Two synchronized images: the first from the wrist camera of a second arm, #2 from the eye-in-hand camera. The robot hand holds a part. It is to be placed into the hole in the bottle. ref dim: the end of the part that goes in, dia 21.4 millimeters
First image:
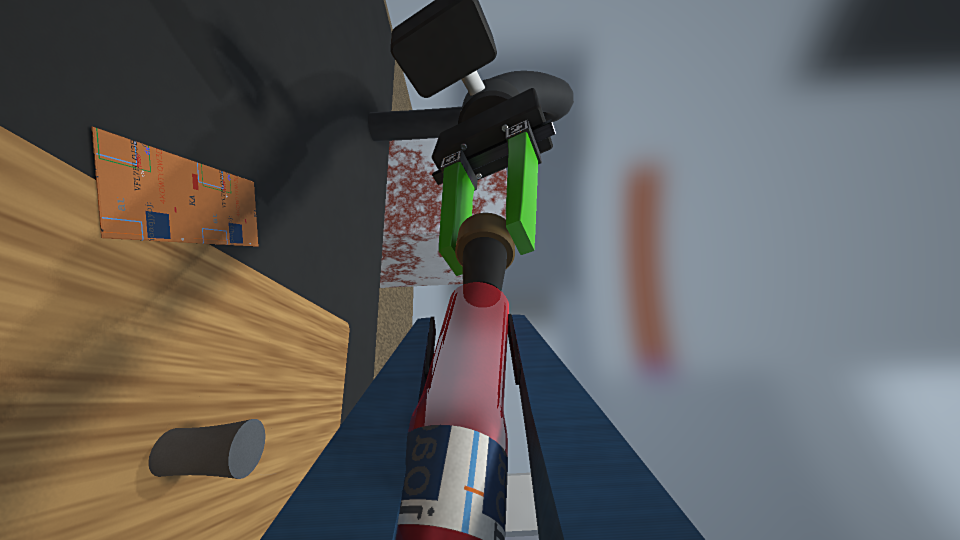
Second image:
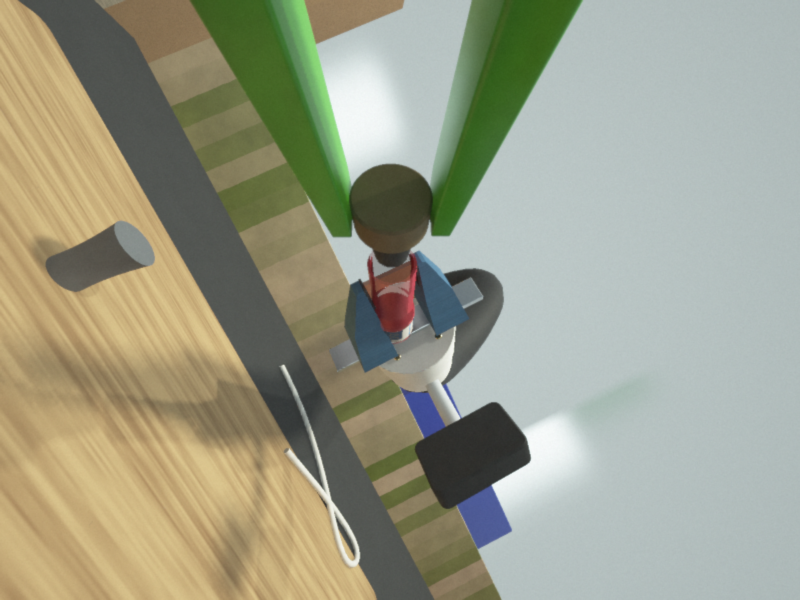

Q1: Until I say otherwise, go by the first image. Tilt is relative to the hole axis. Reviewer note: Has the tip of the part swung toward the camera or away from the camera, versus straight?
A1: The tip has swung 6° away from the camera.
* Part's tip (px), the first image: [481, 295]
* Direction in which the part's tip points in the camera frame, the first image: [-0.06, 0.66, -0.75]
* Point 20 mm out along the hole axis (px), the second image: [391, 239]
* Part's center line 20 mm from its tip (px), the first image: [484, 265]
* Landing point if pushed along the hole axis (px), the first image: [479, 308]
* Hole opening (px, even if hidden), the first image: [478, 306]
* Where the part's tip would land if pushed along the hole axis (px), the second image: [391, 261]
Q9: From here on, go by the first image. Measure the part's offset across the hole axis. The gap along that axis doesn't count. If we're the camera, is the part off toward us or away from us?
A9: away from us
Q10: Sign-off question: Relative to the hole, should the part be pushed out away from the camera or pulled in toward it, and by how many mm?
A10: In toward the camera, 1.0 mm
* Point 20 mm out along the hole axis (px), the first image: [483, 277]
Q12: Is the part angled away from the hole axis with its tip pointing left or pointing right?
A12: Right
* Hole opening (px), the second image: [392, 263]
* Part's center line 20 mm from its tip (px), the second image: [391, 230]
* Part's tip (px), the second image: [391, 251]
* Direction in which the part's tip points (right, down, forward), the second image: [-0.02, 0.31, 0.95]
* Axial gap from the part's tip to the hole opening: 8.6 mm
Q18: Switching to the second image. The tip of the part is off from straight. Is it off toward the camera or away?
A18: away
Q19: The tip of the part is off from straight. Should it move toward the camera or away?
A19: toward
